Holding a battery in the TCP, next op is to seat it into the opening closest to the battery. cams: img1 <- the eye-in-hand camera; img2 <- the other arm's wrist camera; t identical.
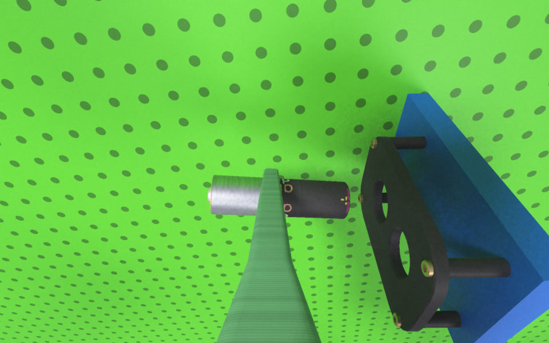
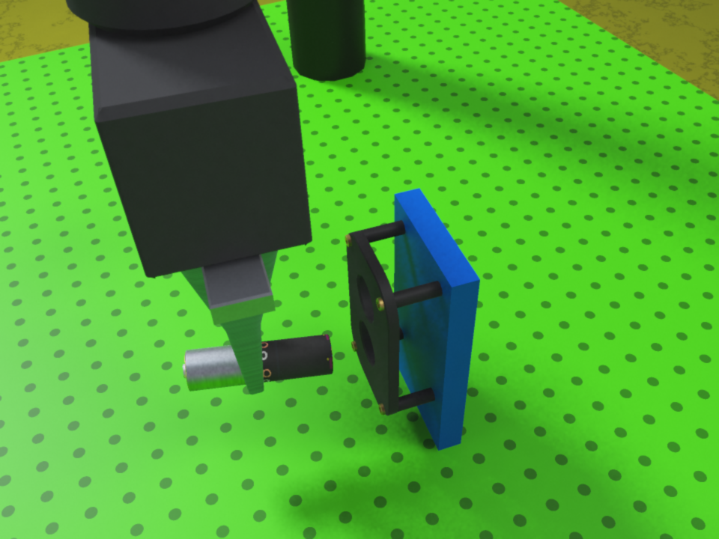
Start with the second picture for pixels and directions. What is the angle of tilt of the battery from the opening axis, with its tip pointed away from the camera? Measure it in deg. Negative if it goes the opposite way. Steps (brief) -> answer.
If it were straight, the battery would be seen about 82° from end-on
It's seen about 84° from end-on
Its tail end leans 84 - 82 = 2° further from the camera, so its tip points nearer to the camera
Answer: -2
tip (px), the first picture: [343, 200]
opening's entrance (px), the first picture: [379, 201]
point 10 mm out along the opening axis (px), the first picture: [353, 201]
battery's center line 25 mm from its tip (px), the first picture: [279, 197]
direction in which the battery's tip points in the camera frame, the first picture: [0.99, 0.05, 0.14]
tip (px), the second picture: [330, 353]
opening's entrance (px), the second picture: [366, 343]
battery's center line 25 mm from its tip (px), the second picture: [259, 362]
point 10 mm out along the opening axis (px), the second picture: [340, 350]
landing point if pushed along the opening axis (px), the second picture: [366, 343]
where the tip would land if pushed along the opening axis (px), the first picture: [379, 199]
